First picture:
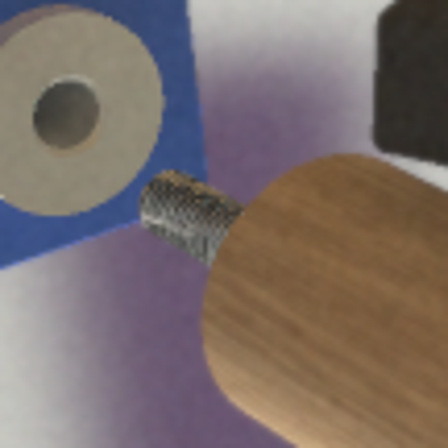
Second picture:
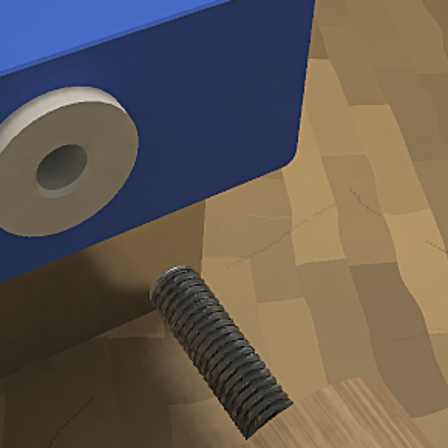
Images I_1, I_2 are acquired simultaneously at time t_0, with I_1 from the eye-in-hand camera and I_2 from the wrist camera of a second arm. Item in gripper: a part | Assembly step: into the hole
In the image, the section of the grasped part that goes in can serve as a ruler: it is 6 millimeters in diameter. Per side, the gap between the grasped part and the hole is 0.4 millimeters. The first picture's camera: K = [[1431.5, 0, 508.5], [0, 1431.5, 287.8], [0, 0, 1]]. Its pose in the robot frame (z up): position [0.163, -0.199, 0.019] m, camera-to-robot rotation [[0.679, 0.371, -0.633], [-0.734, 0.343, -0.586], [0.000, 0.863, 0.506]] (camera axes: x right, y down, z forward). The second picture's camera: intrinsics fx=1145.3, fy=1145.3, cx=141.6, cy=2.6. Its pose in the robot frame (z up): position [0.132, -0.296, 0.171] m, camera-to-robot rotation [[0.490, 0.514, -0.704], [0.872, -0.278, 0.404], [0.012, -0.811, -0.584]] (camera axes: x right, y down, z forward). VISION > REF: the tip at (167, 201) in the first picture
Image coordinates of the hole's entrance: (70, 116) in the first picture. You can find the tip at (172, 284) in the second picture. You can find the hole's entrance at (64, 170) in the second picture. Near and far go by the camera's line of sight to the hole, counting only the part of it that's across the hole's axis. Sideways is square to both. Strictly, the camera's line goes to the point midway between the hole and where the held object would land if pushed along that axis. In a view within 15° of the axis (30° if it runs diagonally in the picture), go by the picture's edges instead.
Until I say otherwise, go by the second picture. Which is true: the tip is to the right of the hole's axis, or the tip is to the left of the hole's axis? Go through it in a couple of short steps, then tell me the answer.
Tip at (172, 284), hole at (64, 170)
Gap along the axis ≈ 21.4 mm
Pushed straight in, it lands at (81, 161)
Its miss has a component of 19.1 px to the right
Scale that way ≈ 8.42 px/mm
Offset = 19.1 / 8.42 = 2.3 mm
Answer: right
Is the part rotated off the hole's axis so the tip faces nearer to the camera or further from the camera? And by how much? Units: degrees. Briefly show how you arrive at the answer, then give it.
If it were straight, the part would be seen about 57° from end-on
It's seen about 59° from end-on
Its back end leans 59 - 57 = 2° further from the camera, so its tip points nearer to the camera
Answer: nearer, 2°
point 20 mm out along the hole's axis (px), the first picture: (181, 184)
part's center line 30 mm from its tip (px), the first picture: (383, 323)
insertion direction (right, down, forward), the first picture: [-0.68, -0.37, 0.63]
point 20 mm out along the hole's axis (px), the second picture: (146, 285)
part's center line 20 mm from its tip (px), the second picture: (278, 434)
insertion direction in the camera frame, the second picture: [-0.49, -0.51, 0.70]
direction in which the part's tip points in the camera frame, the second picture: [-0.49, -0.55, 0.68]
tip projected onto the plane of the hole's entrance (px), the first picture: (48, 127)
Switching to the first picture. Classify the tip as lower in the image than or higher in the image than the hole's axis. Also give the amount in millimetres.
lower, 1.9 mm
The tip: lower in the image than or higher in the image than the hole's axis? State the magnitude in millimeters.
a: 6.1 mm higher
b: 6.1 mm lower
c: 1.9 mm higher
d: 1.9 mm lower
d
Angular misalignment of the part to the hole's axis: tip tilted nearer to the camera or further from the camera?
further
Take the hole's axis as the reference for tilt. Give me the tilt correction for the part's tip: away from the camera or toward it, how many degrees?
Toward the camera, 2°
